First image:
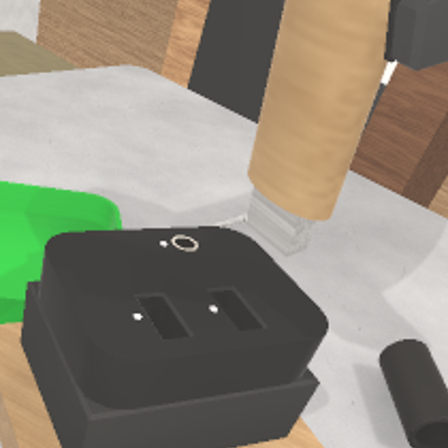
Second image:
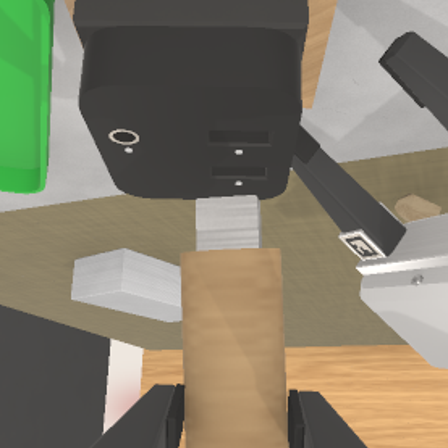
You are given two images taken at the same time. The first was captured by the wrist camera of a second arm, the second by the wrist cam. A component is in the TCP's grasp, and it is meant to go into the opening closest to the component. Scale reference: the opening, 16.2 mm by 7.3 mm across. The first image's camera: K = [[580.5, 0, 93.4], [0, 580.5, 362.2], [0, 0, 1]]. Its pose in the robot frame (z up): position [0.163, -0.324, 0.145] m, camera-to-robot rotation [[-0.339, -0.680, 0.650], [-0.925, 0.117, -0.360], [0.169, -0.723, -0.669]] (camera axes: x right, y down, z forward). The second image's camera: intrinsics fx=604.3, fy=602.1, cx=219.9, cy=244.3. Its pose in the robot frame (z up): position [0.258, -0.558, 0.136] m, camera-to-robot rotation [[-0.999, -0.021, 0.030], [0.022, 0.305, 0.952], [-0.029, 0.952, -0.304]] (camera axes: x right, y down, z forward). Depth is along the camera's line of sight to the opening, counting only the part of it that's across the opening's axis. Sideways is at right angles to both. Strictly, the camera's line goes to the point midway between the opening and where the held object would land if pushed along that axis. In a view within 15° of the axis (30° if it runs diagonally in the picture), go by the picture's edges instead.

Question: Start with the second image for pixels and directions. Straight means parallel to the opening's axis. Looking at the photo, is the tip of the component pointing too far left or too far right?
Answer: It's pointing too far left.

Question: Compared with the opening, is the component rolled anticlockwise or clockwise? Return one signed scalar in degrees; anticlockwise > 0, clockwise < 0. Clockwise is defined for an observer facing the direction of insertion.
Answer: 9

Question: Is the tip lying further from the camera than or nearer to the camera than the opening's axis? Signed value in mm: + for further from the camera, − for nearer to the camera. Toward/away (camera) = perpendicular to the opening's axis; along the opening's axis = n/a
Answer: -5

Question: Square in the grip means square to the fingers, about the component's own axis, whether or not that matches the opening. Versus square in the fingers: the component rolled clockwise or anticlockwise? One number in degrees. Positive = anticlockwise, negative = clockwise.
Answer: 9

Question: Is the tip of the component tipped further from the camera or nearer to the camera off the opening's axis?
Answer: Nearer

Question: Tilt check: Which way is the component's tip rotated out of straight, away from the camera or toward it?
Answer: The tip is rotated 12° toward the camera.
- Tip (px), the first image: [274, 237]
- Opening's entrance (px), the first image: [236, 307]
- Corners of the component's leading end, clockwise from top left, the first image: [246, 225], [264, 218], [304, 250], [285, 258]
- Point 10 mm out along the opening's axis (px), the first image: [250, 275]
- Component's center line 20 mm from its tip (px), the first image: [296, 163]
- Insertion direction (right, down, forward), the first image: [-0.17, 0.72, 0.67]
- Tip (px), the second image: [228, 198]
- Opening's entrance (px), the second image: [239, 138]
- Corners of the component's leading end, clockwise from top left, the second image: [196, 198], [255, 194], [258, 199], [202, 202]
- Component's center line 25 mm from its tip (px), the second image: [231, 300]
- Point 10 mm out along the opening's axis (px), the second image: [238, 173]
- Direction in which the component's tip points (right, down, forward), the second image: [-0.03, -0.99, 0.10]
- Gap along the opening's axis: 19 mm
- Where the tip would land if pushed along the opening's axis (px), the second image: [229, 129]
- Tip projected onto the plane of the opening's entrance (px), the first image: [247, 300]
